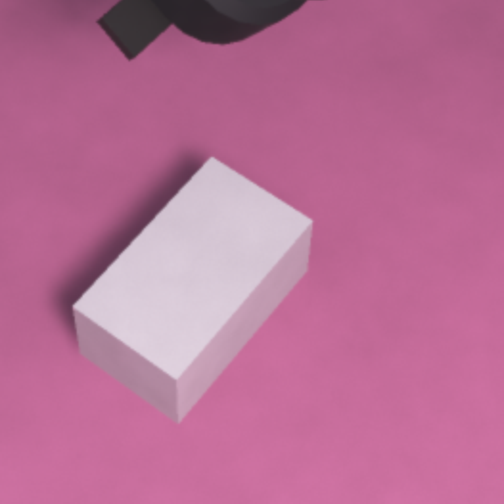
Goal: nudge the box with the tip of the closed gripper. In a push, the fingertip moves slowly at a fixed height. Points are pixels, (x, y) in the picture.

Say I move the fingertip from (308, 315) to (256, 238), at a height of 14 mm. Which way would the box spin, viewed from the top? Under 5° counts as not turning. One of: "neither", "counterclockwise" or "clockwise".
counterclockwise
